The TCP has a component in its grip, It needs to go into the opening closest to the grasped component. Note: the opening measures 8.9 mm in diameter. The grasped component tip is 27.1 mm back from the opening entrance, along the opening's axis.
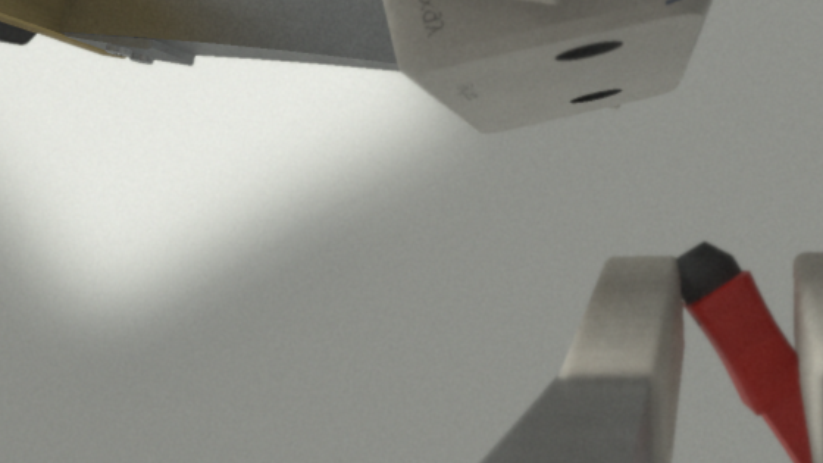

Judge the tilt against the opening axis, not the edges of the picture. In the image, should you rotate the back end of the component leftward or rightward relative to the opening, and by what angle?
Leftward, 18°

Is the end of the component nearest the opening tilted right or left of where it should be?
left

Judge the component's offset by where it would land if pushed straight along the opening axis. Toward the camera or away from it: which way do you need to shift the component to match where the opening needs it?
Toward

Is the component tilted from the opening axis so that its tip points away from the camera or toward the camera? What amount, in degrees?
1 deg toward

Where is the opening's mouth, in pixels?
x=589, y=51

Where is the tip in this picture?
x=690, y=249

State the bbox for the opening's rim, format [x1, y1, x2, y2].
[554, 40, 623, 61]

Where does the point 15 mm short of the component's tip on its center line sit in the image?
x=753, y=350

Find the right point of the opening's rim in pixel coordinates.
x=623, y=43

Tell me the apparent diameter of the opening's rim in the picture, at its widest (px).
70

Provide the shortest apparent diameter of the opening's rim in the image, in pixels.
13

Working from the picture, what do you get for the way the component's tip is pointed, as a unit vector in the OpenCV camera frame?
[-0.52, -0.85, 0.01]

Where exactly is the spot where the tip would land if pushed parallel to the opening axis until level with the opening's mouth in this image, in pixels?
x=640, y=41
